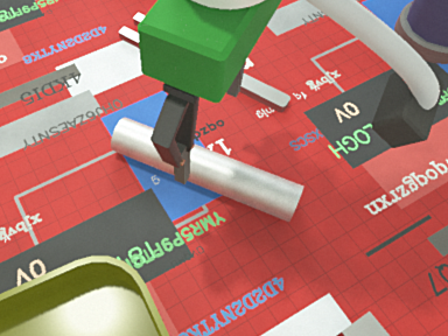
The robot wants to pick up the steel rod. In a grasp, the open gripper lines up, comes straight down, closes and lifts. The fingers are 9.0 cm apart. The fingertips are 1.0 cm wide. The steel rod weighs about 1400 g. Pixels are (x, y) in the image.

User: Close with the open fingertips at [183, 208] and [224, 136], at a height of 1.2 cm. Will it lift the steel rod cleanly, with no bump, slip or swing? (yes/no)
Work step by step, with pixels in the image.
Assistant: Way in: clear.
The fingers overlap it by 2.3 cm from their tips.
Width at the pads: 3.5 cm
Once gripped, the pads press on it head-on.
Weight: about 1400 g
Center of mass: [204, 167], 0.1 cm horizontally from the middle of where it's gripped
The pads can hold that.
Answer: yes
